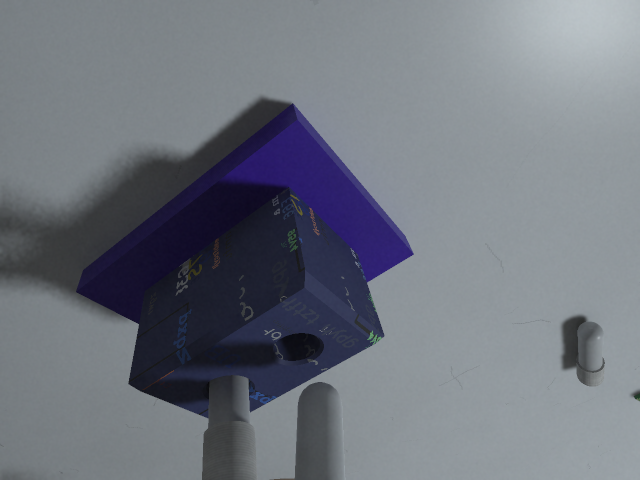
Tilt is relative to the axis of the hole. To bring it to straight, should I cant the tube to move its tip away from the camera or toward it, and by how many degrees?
Tip toward the camera, 2°

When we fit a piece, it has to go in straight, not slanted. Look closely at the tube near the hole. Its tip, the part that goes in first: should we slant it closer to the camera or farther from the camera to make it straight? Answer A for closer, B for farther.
A

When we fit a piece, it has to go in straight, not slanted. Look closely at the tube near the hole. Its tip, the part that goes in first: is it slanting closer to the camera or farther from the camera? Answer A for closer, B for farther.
B

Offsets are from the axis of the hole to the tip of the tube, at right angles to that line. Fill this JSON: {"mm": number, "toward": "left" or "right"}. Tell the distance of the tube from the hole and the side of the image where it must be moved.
{"mm": 3.3, "toward": "left"}

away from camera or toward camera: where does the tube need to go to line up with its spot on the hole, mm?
toward camera, 2.5 mm

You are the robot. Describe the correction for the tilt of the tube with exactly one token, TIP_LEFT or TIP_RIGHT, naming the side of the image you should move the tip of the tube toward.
TIP_LEFT

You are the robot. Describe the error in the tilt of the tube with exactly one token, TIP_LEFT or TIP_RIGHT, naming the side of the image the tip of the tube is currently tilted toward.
TIP_RIGHT
